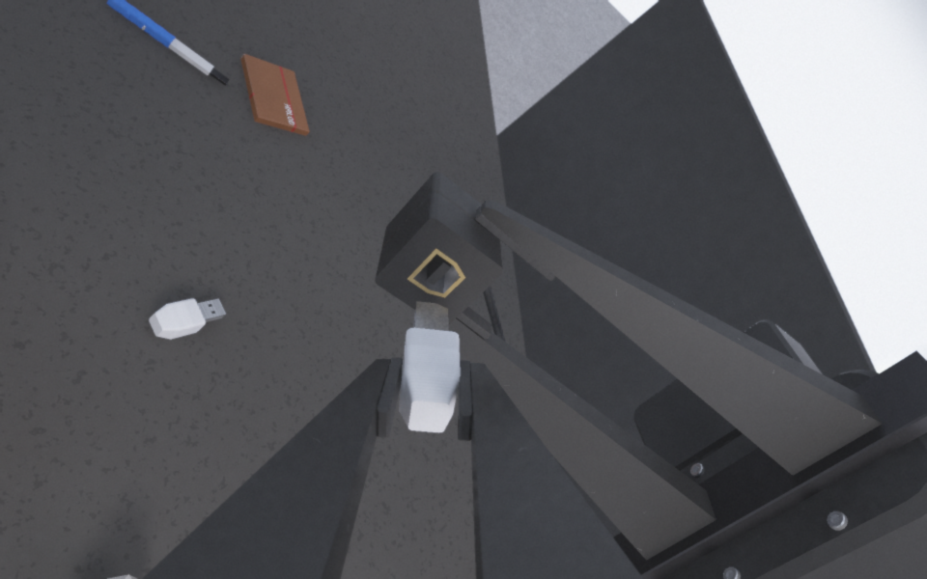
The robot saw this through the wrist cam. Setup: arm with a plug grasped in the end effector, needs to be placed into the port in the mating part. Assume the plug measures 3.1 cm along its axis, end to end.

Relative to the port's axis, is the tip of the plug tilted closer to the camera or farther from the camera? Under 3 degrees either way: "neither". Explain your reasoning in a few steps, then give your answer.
Tip at (430, 316)
30 mm back along its center line: (428, 414)
If it were straight, that would be at (423, 409)
The difference has a component of 4.8 px farther from the camera
At about 3.8 px/mm, that's 4.8 / 3.8 = 1.3 mm
Its tail end leans asin(1.3 / 30) = 2° that way, so its tip points closer to the camera
Answer: neither
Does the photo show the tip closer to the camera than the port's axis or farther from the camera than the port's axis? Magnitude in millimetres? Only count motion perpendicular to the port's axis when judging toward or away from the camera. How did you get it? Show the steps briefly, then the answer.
Tip at (430, 316), port at (438, 275)
Gap along the axis ≈ 6.2 mm
Pushed straight in, it lands at (431, 300)
Its miss has a component of 25.2 px farther from the camera
Scale that way ≈ 3.56 px/mm
Offset = 25.2 / 3.56 = 7.1 mm
Answer: Farther, 7.1 mm
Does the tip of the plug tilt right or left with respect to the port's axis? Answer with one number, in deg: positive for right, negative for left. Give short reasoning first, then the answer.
Tip at (430, 316)
30 mm back along its center line: (428, 414)
If it were straight, that would be at (423, 409)
The difference has a component of 5.4 px right
At about 5.26 px/mm, that's 5.4 / 5.26 = 1.0 mm
Its tail end leans asin(1.0 / 30) = 2° that way, so its tip points left
Answer: -2
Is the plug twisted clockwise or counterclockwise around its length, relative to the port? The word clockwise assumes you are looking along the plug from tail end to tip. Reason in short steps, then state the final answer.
Across its tip, its midline runs from (414, 314) to (446, 317)
Matched to the port, that would run from (417, 308) to (443, 323)
So it's rolled about 32° counterclockwise
Answer: Counterclockwise
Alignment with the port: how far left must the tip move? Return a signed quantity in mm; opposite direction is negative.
-1.1
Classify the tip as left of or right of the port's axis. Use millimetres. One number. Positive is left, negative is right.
1.1
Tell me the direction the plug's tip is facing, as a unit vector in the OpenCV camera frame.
[-0.02, -0.60, 0.80]
